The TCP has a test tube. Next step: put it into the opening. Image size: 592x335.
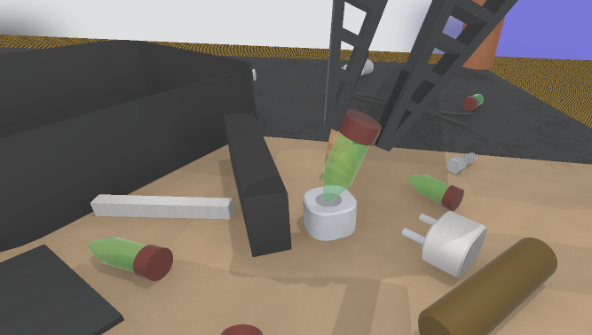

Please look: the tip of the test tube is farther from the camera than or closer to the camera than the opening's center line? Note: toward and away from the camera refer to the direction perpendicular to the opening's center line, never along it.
Closer
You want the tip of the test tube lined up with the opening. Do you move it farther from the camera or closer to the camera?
Farther
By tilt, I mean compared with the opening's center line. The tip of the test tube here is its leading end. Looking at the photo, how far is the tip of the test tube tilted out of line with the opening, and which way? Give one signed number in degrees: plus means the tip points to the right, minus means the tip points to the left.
-20.3°
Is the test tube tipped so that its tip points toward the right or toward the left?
Its tip points toward the left.
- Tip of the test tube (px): (327, 199)
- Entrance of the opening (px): (328, 199)
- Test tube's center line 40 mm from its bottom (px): (362, 121)
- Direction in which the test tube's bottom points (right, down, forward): [-0.41, 0.77, 0.49]
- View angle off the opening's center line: 57.0 deg
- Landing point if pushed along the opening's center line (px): (327, 242)
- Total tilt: 20.3 deg
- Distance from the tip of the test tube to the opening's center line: 39.0 mm
